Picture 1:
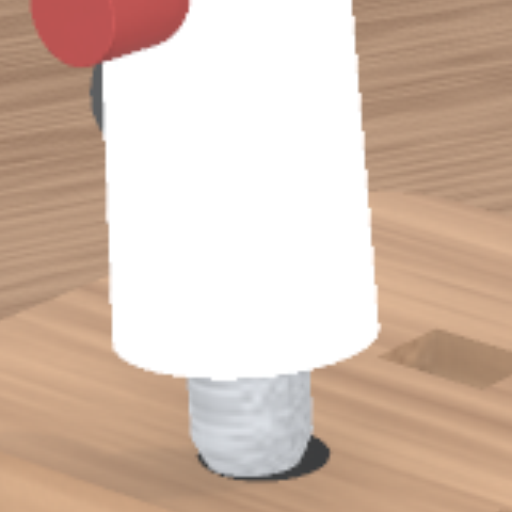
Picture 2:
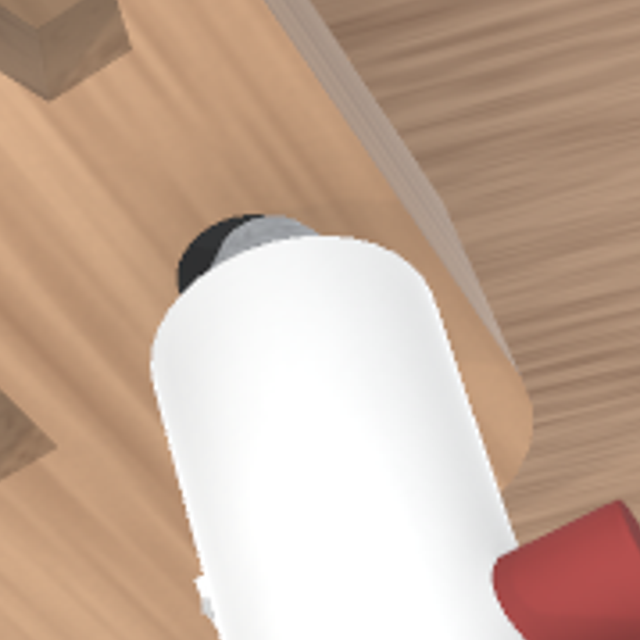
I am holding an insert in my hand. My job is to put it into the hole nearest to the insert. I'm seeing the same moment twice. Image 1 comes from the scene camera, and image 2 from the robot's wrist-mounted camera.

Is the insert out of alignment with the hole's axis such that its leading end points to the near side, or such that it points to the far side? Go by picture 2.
Near side

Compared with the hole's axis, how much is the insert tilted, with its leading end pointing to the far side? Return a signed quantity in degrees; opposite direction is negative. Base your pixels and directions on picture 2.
-5

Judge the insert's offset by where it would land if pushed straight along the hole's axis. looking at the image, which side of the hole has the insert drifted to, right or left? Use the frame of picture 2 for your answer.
right

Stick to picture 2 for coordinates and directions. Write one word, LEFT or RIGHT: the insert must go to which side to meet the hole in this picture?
LEFT

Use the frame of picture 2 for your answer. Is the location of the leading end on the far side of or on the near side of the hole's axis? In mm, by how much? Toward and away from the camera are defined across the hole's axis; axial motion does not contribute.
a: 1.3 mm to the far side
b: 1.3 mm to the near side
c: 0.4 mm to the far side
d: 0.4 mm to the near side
b

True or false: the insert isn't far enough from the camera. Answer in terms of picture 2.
True

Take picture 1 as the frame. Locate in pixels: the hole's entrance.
(263, 454)

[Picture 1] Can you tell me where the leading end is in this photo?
(253, 460)

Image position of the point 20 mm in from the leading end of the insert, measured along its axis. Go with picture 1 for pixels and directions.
(236, 183)

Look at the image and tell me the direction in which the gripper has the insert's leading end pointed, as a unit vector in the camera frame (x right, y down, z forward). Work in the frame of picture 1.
[0.03, 0.94, 0.33]

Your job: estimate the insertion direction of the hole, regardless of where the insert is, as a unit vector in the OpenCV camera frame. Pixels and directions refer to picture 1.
[-0.03, 0.92, 0.40]

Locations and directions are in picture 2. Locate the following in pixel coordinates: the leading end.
(266, 253)

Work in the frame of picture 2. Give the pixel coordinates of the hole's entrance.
(245, 272)

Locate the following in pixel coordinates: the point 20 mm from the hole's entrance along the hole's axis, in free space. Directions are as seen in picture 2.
(303, 475)

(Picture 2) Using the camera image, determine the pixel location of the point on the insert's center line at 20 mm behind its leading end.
(332, 475)

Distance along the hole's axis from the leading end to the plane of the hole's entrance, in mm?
0.4 mm

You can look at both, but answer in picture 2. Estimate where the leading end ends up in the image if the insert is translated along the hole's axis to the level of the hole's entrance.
(264, 249)

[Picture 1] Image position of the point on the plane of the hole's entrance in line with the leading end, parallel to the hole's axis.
(253, 466)

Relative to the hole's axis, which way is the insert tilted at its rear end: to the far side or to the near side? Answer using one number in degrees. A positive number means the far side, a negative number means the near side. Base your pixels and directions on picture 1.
4

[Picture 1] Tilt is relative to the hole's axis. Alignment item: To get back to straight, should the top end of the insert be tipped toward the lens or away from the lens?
The top end should be tipped 4° toward the lens.
